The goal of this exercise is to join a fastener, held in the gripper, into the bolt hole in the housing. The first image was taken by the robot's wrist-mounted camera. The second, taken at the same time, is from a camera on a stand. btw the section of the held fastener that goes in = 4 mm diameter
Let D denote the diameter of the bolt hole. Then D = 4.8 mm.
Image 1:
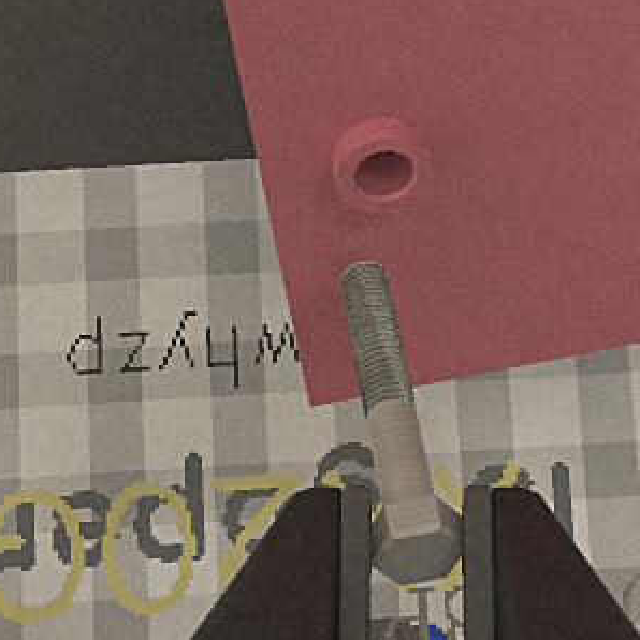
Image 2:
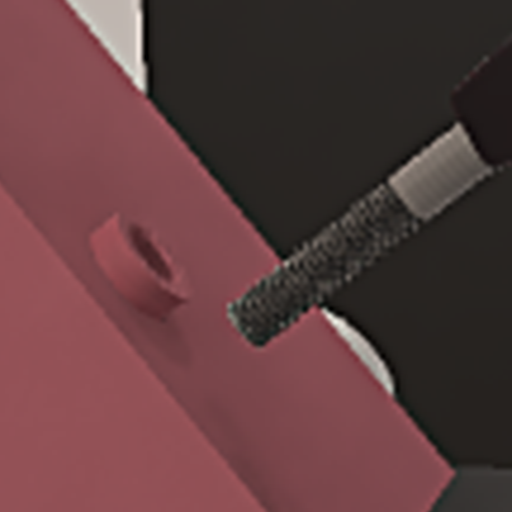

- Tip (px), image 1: (363, 276)
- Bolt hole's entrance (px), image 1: (384, 176)
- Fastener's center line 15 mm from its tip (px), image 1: (391, 414)
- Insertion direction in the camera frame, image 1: [-0.16, -0.64, 0.75]
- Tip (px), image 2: (243, 327)
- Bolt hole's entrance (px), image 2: (154, 254)
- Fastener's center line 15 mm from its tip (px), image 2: (407, 200)
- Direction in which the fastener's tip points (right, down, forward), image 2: [-0.69, 0.61, 0.38]
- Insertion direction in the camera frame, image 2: [-0.69, 0.61, 0.38]
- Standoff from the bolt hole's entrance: 2.7 mm
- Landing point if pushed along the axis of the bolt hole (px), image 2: (215, 349)
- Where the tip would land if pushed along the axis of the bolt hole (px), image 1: (358, 254)
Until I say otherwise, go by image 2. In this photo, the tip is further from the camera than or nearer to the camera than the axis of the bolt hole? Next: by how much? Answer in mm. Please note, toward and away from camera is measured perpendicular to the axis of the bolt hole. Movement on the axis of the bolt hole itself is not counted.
3.0 mm nearer
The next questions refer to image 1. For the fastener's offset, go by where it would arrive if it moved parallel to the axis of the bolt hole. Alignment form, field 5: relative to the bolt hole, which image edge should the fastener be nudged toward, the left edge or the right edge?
Right edge
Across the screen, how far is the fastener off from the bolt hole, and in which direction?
3.4 mm to the left
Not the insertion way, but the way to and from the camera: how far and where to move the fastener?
7.9 mm closer to the camera
